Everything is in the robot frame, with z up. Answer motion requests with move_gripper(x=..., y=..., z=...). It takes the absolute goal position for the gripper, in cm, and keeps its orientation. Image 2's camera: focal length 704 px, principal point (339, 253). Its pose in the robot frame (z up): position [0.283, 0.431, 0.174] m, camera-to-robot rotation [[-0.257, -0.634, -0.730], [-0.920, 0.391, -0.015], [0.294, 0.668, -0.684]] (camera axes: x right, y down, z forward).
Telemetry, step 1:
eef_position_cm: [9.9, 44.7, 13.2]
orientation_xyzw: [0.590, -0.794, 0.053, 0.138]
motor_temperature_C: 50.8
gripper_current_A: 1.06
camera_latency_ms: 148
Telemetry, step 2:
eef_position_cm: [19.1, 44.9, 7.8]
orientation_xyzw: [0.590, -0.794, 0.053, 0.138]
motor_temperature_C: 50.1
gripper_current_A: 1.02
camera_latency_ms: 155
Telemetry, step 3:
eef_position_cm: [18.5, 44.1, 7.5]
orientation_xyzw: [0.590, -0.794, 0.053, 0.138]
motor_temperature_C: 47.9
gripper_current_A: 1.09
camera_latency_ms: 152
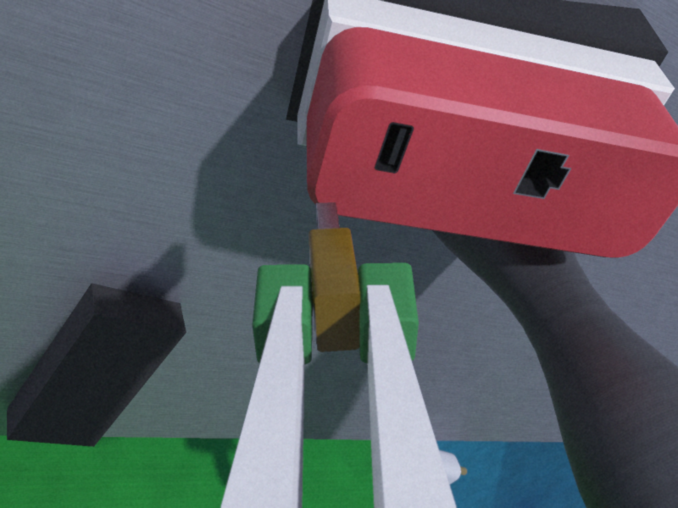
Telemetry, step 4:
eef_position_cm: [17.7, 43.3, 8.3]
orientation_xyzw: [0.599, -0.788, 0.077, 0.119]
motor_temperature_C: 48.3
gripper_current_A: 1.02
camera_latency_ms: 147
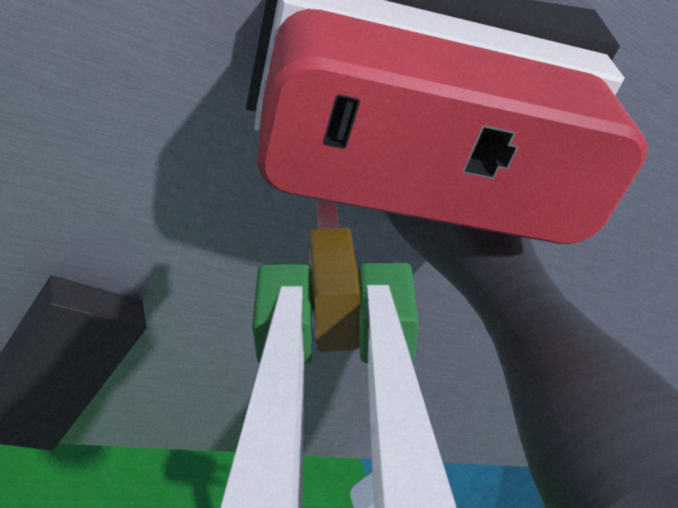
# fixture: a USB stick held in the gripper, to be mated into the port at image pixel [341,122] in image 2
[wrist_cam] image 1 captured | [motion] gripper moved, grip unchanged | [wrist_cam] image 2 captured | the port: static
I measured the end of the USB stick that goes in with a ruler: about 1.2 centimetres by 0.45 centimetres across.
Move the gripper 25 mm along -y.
move_gripper(x=17.7, y=40.8, z=8.3)

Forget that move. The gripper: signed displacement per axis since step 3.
[-0.8, -0.8, 0.8]

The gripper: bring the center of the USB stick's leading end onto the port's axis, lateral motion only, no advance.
move_gripper(x=19.4, y=42.4, z=8.3)
